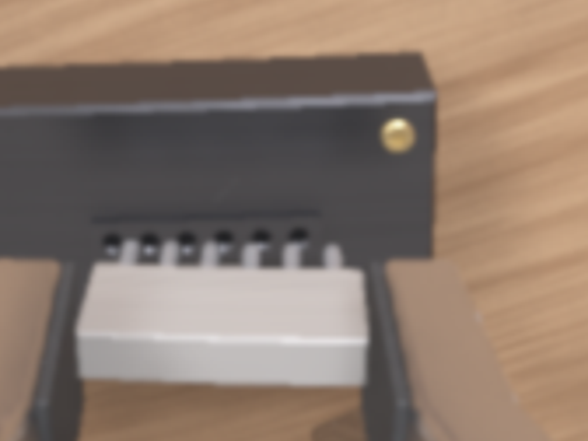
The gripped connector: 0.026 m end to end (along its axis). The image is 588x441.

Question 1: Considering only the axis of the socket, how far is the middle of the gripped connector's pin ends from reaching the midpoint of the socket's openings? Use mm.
11 mm
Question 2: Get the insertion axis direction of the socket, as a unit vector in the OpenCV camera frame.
[0.01, -0.29, 0.96]
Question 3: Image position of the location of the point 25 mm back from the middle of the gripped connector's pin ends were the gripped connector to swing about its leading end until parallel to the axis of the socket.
(229, 361)
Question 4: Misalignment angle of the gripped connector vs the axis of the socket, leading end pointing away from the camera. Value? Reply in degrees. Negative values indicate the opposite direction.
1
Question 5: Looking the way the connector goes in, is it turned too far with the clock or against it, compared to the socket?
With it
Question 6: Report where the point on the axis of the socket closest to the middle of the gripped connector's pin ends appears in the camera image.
(203, 283)
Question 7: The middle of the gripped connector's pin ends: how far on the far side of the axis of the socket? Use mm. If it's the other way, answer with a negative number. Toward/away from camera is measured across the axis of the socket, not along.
-5
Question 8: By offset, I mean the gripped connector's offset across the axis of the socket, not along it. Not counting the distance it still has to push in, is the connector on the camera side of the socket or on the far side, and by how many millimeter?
On the camera side, 5 mm.
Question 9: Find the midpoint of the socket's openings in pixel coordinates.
(205, 240)
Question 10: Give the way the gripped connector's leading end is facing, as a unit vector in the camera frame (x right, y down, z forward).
[0.05, -0.27, 0.96]
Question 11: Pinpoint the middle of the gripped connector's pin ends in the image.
(231, 250)
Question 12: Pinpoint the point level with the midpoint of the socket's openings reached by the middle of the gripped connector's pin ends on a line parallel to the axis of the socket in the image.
(232, 209)
